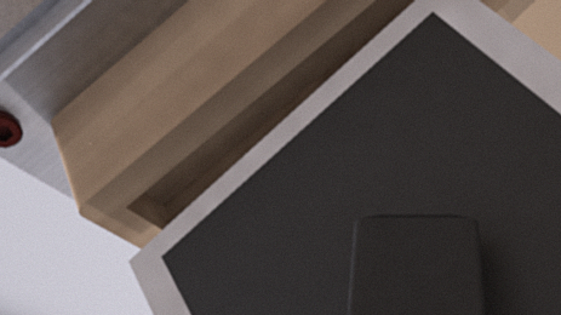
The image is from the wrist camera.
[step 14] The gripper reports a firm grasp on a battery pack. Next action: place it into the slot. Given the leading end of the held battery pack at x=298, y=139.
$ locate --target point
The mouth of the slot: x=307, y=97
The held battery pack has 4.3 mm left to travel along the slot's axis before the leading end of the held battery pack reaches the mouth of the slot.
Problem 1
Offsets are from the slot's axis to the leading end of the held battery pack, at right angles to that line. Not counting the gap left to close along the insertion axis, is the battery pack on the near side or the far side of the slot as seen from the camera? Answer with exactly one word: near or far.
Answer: far
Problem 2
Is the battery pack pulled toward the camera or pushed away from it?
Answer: pushed
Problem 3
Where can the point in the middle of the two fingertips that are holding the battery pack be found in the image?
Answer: x=416, y=287
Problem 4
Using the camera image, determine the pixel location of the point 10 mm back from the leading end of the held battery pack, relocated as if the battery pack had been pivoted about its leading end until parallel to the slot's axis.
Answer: x=322, y=175
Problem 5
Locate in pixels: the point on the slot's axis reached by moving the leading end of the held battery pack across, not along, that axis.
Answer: x=318, y=112
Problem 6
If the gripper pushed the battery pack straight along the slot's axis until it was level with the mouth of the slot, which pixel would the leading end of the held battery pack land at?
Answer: x=289, y=125
